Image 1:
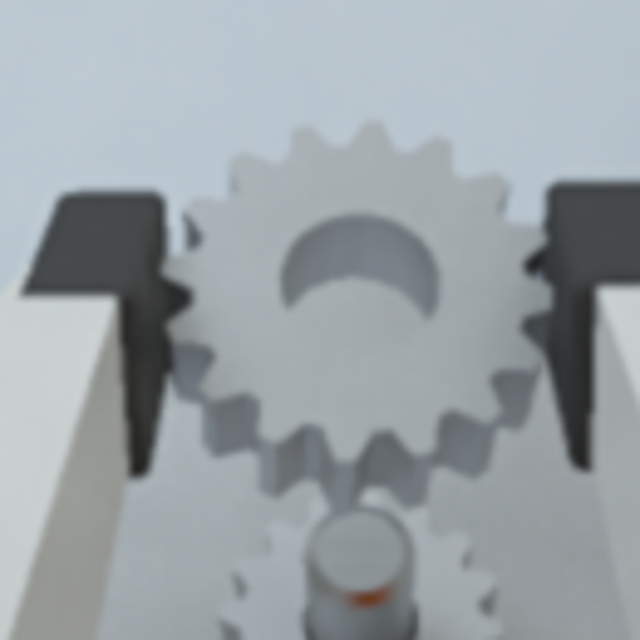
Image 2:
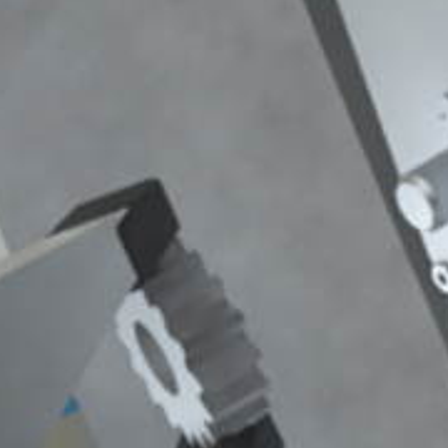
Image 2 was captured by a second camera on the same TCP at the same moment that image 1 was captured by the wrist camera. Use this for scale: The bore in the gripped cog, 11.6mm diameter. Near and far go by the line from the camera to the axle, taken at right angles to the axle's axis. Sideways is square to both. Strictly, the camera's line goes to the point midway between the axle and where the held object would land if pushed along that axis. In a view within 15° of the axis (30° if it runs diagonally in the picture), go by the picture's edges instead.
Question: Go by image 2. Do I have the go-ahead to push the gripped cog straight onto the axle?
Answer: No. Swing the gripped cog's back end 3° down in the image, pivoting on its leading end. Shift the gripped cog 1.0 mm towards the camera. Then slide it straight on.
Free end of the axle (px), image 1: (359,551)
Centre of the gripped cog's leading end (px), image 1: (355,344)
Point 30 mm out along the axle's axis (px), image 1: (356,403)
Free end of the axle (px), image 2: (414,206)
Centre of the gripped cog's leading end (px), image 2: (211,328)
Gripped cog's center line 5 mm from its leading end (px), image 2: (182,344)
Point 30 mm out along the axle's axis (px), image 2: (258,302)
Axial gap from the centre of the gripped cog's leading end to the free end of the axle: 37.7 mm
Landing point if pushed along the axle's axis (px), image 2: (410,206)
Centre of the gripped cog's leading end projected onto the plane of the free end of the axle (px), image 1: (359,541)
